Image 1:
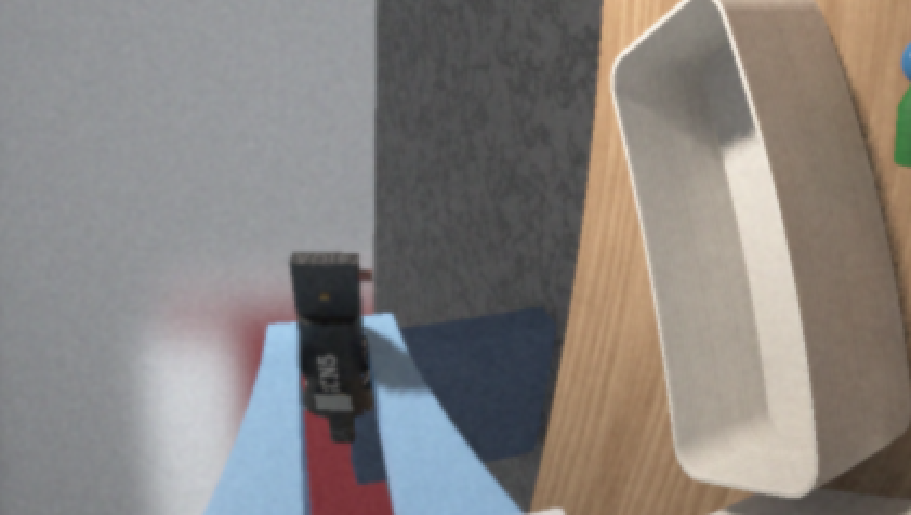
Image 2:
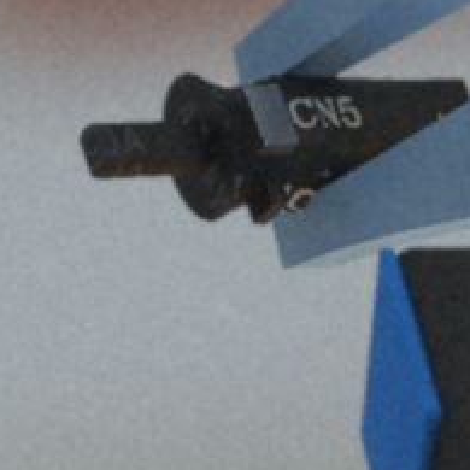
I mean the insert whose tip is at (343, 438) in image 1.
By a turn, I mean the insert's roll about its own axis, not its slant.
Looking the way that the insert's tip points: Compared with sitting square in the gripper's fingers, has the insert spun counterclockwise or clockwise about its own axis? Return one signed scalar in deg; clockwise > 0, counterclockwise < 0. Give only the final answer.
11
